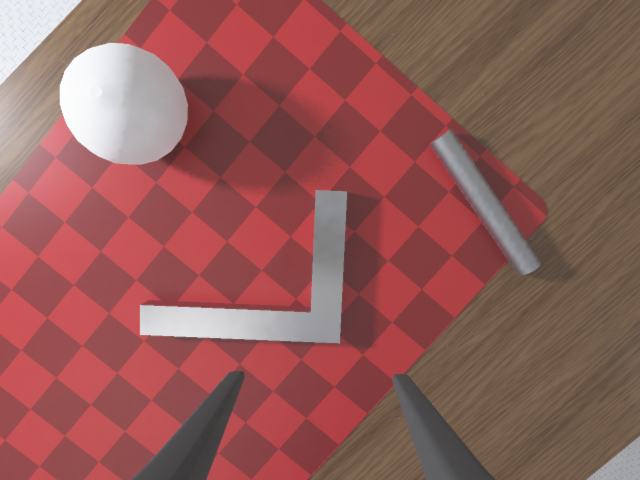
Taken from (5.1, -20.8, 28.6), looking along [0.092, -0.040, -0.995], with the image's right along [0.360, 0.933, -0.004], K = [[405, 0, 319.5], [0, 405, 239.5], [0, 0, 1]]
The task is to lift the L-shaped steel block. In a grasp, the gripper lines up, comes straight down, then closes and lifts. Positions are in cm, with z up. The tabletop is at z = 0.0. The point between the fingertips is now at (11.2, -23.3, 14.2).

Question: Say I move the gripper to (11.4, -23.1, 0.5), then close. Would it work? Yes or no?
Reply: Yes
